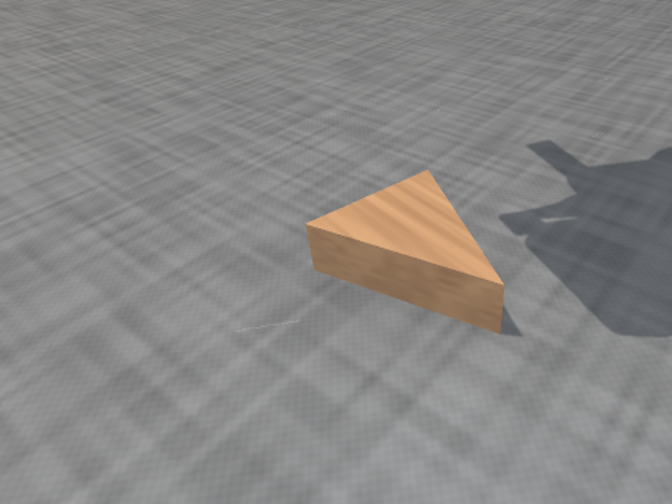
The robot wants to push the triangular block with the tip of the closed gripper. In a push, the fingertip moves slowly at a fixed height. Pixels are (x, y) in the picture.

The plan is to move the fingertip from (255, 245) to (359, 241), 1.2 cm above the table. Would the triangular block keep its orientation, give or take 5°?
Yes.
